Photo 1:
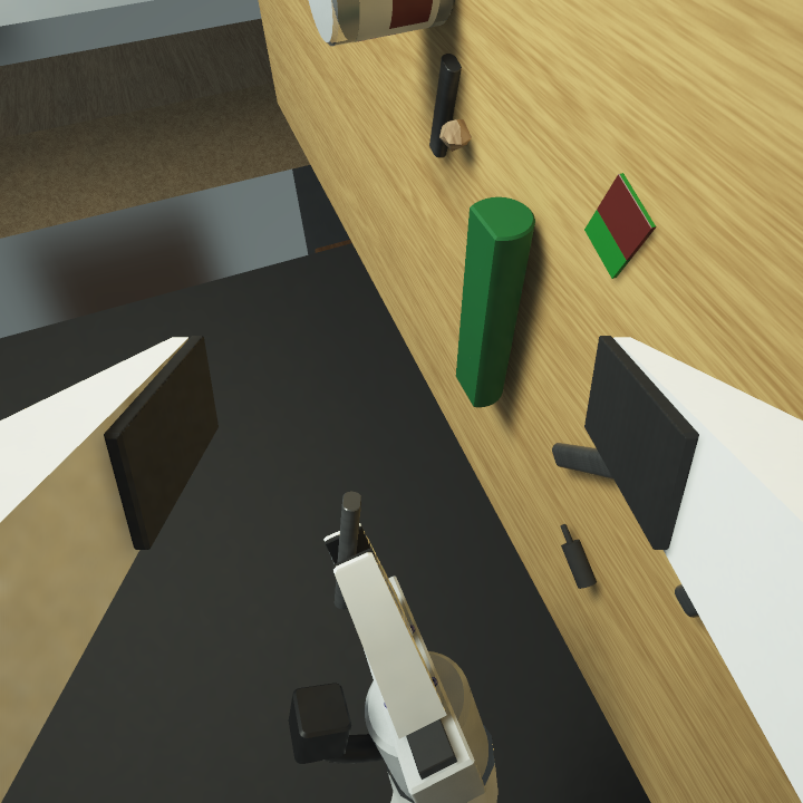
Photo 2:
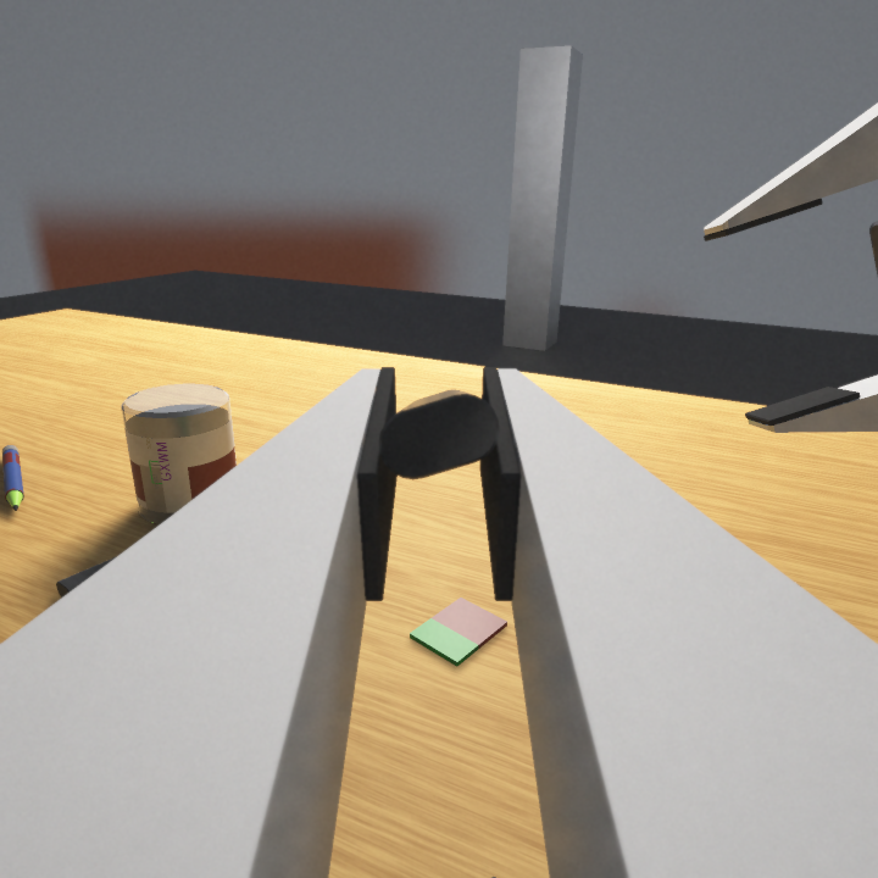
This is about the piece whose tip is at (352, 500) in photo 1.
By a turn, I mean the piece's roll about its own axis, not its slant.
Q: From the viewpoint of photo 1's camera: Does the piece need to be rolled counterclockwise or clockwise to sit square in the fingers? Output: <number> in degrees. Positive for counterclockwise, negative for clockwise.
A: 17
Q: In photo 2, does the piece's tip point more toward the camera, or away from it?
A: away
